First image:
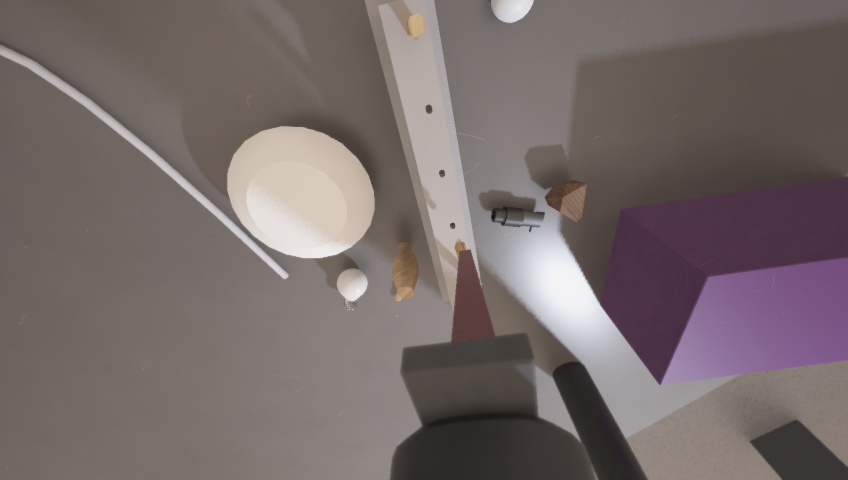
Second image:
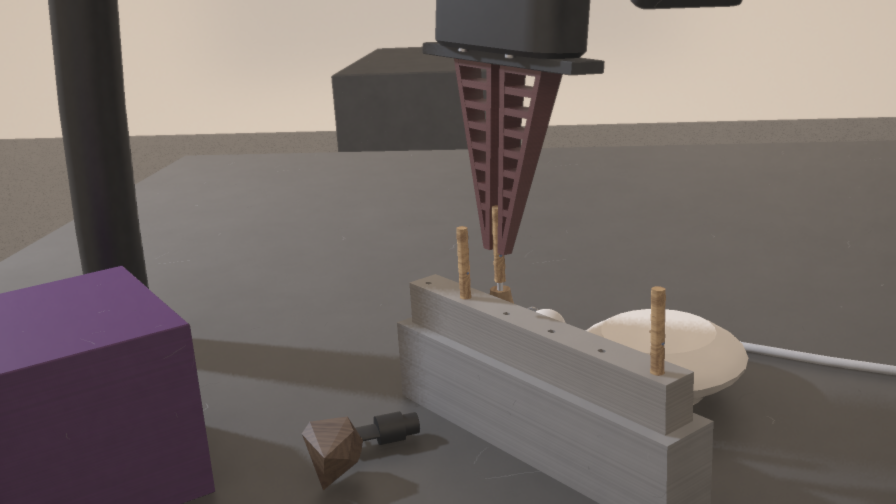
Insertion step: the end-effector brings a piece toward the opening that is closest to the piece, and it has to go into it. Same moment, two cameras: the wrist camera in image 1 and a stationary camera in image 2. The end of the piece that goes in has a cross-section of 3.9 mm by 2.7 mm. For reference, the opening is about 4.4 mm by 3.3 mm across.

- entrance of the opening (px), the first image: (452, 225)
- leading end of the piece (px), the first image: (458, 241)
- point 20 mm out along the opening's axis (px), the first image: (457, 243)
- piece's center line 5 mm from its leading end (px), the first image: (459, 245)
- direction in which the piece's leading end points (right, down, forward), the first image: [-0.07, -0.50, 0.86]
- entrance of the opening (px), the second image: (506, 313)
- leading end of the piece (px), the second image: (500, 289)
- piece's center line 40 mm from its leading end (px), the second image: (497, 217)
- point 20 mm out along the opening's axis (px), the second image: (505, 278)
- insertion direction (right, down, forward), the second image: [0.06, 0.95, 0.32]
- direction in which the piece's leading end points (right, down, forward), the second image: [0.05, 0.93, 0.35]
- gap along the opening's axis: 12.8 mm
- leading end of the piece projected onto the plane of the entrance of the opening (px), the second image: (501, 312)
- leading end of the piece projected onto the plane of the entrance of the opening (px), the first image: (455, 229)

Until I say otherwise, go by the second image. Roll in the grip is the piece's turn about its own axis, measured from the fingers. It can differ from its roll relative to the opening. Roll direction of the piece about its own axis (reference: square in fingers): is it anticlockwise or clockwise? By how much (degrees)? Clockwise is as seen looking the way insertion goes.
Unclear from this view: somewhere between 39° clockwise and 1° clockwise. A closer look or another angle would help.

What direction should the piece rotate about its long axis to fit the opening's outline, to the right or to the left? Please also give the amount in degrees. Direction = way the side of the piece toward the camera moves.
Unclear from this view: probably between 9° right and 48° right. I'd look again from closer, or from another side.

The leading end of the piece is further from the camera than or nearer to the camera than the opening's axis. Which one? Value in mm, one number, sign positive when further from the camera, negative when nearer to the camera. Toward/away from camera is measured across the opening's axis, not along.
+1.8

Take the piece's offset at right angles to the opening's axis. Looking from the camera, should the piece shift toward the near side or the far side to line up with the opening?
Near side

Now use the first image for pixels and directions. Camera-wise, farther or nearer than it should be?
Farther

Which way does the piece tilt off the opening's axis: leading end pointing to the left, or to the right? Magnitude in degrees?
left, 1°
